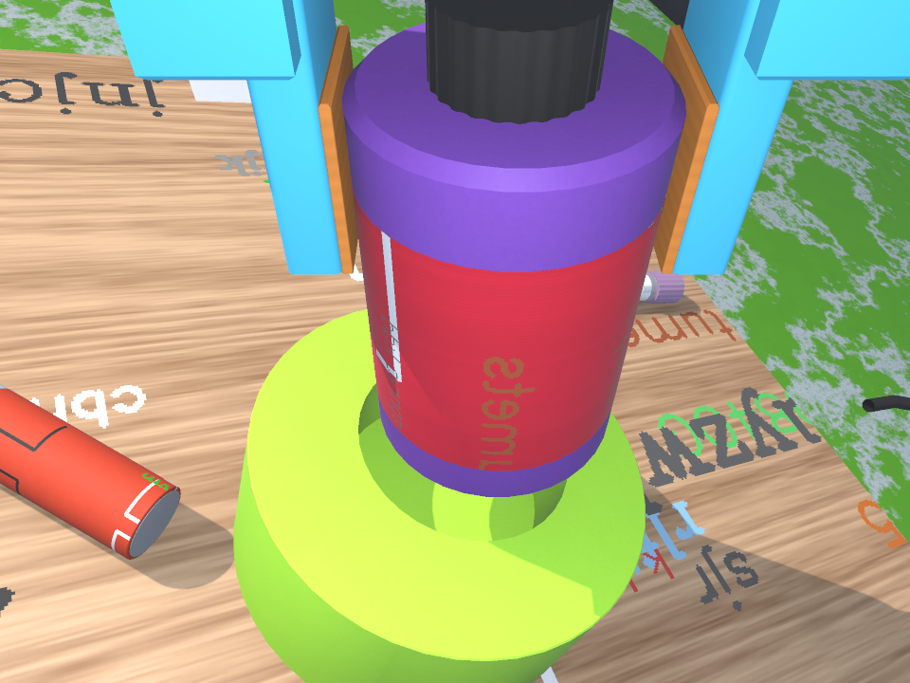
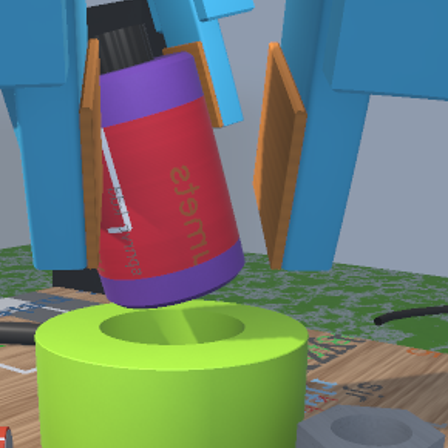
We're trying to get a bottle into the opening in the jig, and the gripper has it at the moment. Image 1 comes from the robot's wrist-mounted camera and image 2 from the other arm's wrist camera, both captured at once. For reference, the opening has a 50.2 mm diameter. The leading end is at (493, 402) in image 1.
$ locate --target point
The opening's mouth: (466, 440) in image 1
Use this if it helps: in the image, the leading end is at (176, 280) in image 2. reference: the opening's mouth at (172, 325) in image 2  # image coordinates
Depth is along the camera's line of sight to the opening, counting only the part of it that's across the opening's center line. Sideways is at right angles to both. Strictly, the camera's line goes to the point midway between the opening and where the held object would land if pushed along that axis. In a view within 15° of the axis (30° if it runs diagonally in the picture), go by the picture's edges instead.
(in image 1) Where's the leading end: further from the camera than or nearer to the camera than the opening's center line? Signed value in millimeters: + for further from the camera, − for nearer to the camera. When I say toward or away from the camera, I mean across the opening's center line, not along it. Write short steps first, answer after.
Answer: Image 1: leading end at (493, 402), opening at (466, 440)
Image 2: leading end at (176, 280), opening at (172, 325)
Let g be the gap along the axis, d the offset away from image 1's camera, and s the offset to the right in image 1
s ≈ 1.5 mm
In image 1 it looks 9.8 mm out along the axis: 0.64 g + 0.77 d - 0.01 s = 9.8
In image 2 it looks 15.2 mm out along the axis: 0.97 g + 0.25 d + 0.02 s = 15.2
Solving: g = 15.7 mm, d = -0.3 mm
Answer: -0.3

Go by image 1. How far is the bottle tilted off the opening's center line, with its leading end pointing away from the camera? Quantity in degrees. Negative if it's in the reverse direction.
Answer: 7

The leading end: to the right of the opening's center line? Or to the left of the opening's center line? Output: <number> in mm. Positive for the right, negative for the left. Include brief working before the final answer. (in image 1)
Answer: Leading end at (493, 402), opening at (466, 440)
Gap along the axis ≈ 15.8 mm
Pushed straight in, it lands at (471, 444)
Its miss has a component of 6.5 px to the right
Scale that way ≈ 4.36 px/mm
Offset = 6.5 / 4.36 = 1.5 mm
Answer: 1.5

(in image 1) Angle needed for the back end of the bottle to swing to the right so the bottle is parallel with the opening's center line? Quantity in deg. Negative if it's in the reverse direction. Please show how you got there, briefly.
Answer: Leading end at (493, 402)
50 mm back along its center line: (505, 214)
If it were straight, that would be at (589, 222)
The difference has a component of 77.5 px to the left
At about 6.01 px/mm, that's 77.5 / 6.01 = 12.9 mm
Its back end leans asin(12.9 / 50) = 15° that way, so its leading end points to the right
Answer: 15
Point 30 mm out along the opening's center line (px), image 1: (509, 356)
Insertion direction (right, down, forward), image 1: [-0.29, 0.66, 0.69]
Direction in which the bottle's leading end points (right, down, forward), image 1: [0.00, 0.68, 0.73]
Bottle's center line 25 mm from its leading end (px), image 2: (157, 211)
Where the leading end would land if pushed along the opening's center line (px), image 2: (176, 325)
